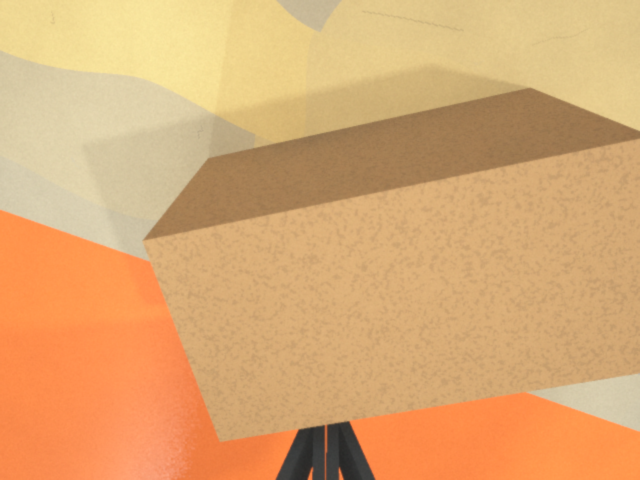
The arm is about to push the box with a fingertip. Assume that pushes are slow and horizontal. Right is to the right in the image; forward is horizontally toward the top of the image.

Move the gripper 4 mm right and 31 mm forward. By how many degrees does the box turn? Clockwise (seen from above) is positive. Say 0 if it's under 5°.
19

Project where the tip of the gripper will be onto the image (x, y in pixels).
(344, 317)

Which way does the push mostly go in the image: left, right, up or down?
up
